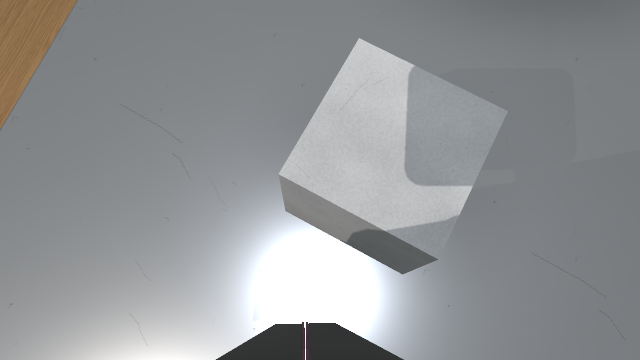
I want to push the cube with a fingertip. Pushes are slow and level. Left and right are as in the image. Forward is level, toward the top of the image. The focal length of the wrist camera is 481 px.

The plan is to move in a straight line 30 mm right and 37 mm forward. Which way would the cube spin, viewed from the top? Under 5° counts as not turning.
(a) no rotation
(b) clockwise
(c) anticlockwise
c

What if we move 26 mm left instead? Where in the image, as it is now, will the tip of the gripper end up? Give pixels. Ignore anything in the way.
[222, 330]

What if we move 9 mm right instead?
[332, 330]

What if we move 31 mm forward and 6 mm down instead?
[305, 236]

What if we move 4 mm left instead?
[293, 330]

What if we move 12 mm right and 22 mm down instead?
[338, 328]
